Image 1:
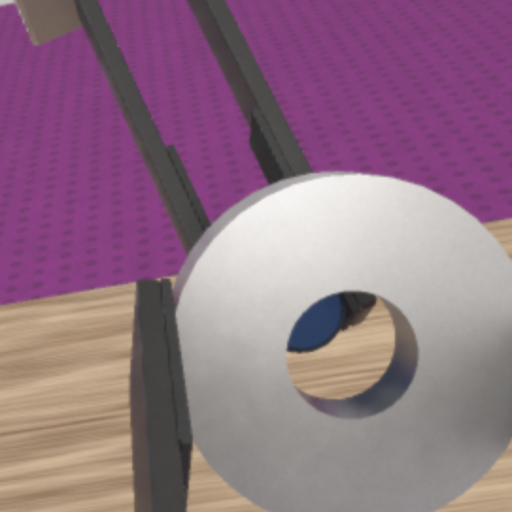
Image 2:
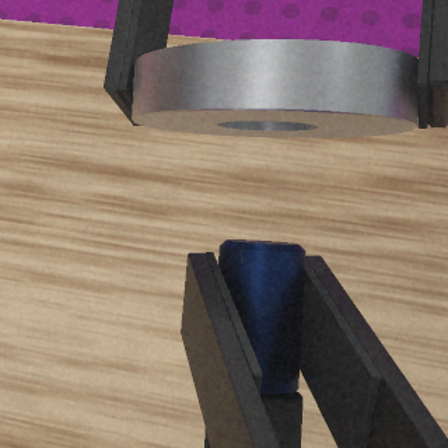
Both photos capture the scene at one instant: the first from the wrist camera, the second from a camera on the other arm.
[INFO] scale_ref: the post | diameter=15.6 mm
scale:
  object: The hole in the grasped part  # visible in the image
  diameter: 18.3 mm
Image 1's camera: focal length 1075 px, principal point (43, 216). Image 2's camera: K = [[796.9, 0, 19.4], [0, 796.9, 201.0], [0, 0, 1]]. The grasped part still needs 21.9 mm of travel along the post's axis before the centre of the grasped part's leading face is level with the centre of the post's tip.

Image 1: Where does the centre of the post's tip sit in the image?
(301, 310)

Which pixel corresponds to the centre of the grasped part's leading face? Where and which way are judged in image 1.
(333, 339)

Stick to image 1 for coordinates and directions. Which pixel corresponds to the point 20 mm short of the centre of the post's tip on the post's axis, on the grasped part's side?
(328, 331)

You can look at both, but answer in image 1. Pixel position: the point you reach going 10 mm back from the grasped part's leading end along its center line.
(349, 353)

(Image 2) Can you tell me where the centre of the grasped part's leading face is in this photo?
(267, 126)

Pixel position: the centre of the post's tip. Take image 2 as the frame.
(262, 242)

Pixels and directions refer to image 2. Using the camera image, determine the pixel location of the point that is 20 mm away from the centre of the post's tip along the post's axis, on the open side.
(267, 135)

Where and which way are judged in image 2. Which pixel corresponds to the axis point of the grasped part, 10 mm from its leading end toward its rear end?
(270, 73)

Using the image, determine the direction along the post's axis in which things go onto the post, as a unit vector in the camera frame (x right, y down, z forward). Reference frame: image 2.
[-0.05, 1.00, 0.01]

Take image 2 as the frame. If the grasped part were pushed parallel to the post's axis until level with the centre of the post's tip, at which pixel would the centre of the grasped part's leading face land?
(261, 241)

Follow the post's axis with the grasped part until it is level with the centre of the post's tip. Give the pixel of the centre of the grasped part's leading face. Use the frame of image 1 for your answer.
(303, 315)

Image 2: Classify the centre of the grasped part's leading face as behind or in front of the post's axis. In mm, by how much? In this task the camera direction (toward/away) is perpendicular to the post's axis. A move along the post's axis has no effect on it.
behind, 0.9 mm

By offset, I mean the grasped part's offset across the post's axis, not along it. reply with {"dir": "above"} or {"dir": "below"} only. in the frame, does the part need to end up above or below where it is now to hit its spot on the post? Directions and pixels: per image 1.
{"dir": "above"}

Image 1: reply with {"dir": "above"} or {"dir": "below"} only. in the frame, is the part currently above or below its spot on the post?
{"dir": "below"}
